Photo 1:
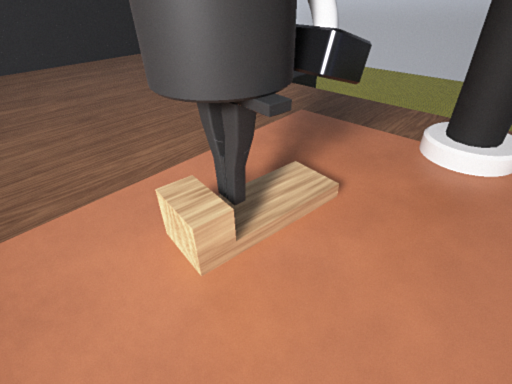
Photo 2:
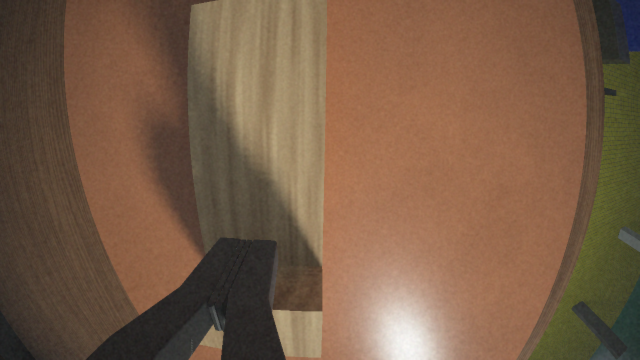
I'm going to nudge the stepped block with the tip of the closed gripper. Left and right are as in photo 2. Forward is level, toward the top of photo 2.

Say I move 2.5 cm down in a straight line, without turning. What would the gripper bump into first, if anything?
The stepped block
